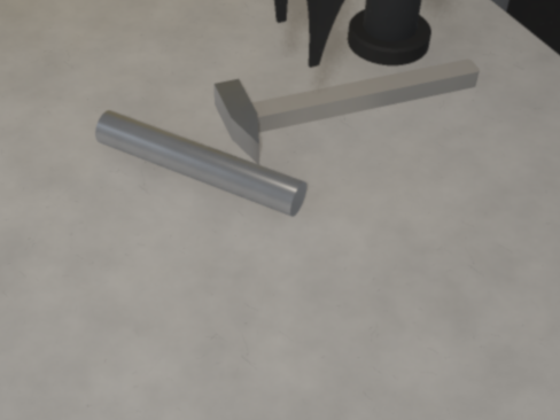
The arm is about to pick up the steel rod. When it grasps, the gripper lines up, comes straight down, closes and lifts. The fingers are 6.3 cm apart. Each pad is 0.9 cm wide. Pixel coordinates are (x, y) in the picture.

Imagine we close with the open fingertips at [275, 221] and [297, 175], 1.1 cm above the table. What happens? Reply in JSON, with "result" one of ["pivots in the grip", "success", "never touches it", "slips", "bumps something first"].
{"result": "pivots in the grip"}
